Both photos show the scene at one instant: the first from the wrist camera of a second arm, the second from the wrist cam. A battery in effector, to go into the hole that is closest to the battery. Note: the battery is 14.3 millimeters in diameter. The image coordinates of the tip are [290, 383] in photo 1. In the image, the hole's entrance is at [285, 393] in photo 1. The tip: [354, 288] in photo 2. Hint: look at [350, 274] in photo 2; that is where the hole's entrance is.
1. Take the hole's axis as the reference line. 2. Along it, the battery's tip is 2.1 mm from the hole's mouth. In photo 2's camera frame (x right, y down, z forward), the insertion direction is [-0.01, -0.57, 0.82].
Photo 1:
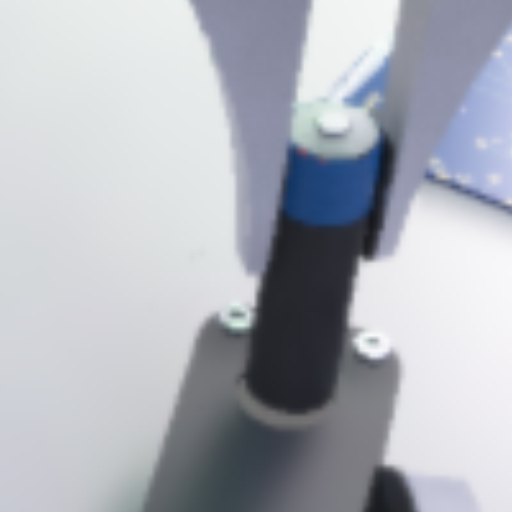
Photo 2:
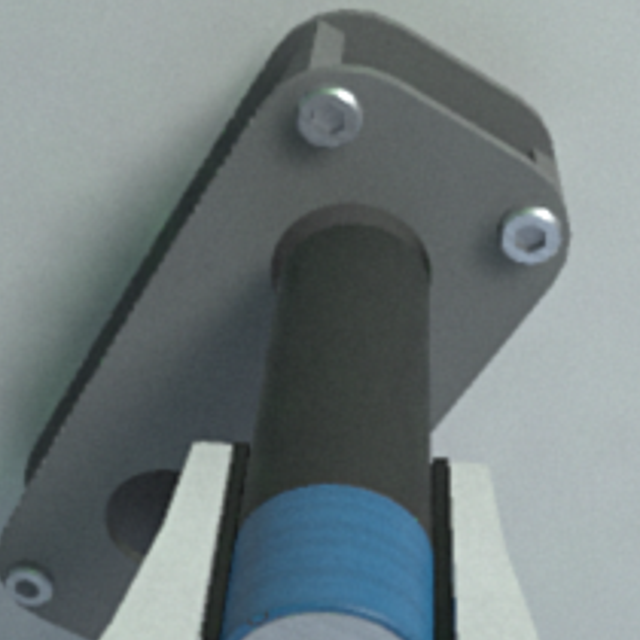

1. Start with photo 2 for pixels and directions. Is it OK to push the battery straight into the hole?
Yes. It's lined up and straight, so slide it straight in.
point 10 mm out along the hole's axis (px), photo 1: [293, 346]
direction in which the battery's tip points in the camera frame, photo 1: [-0.01, 0.74, 0.67]
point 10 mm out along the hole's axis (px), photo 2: [345, 330]
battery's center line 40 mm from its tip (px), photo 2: [331, 579]
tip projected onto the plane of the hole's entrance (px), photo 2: [355, 276]
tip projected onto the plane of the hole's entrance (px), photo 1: [288, 393]

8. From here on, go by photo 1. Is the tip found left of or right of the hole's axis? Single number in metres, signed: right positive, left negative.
0.0005
